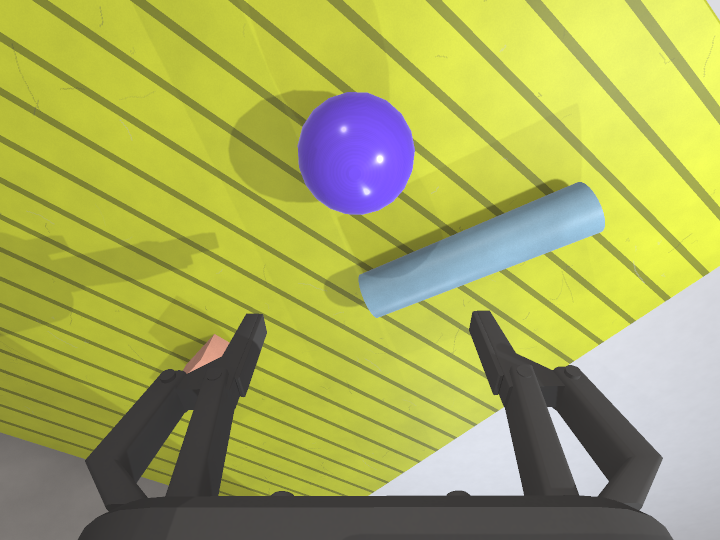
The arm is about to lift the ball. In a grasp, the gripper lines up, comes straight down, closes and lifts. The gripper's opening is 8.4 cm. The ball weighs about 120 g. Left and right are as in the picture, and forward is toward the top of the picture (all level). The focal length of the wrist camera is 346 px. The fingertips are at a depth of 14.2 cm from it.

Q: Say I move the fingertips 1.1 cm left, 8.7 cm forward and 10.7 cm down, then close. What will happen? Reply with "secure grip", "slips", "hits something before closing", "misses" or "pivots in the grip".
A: misses

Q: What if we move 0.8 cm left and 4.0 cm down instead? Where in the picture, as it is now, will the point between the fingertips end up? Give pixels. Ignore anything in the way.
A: (350, 269)

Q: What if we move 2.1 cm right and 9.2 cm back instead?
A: (404, 449)
